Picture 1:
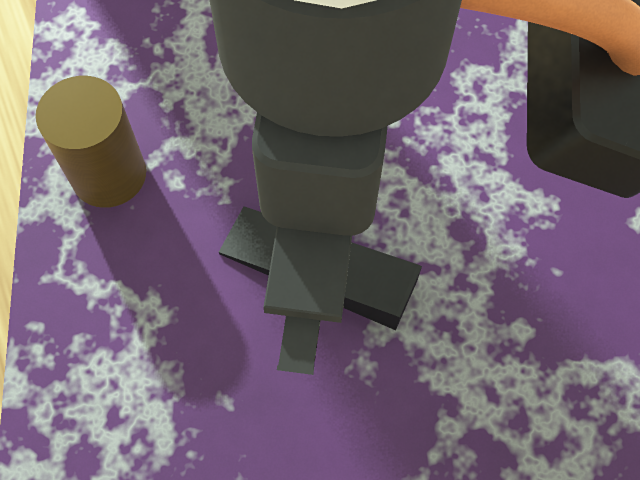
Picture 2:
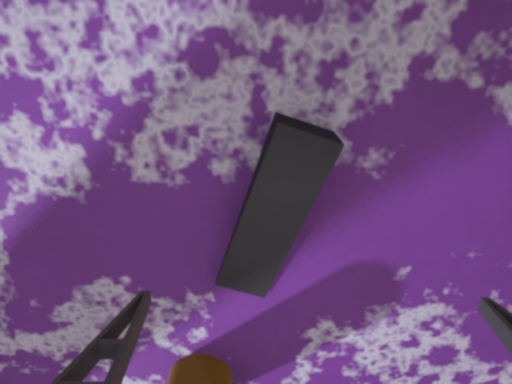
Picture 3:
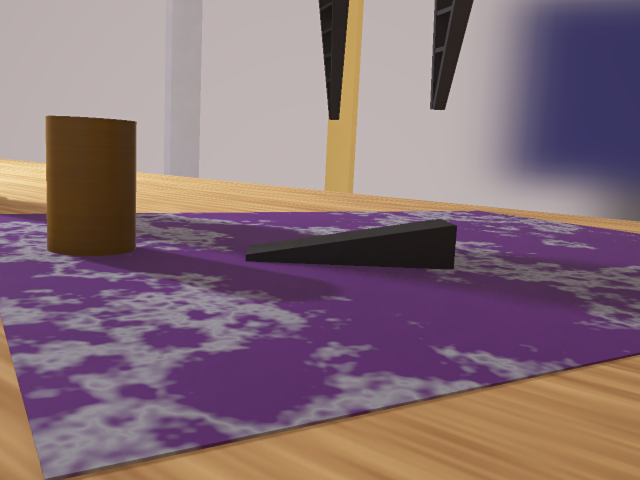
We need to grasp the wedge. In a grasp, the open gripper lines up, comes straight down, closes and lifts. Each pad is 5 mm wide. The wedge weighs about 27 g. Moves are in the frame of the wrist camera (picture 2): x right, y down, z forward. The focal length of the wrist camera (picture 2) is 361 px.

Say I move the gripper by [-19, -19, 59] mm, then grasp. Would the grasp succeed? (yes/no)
yes

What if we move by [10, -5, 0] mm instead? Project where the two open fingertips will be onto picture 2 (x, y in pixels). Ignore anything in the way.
[182, 280] and [509, 287]

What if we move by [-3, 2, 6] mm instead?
[148, 298] and [458, 304]

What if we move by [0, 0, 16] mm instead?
[164, 283] and [450, 289]

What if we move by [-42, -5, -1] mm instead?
[11, 279] and [341, 286]

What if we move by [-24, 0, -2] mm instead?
[69, 298] and [404, 305]

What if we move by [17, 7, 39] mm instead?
[218, 287] and [461, 292]
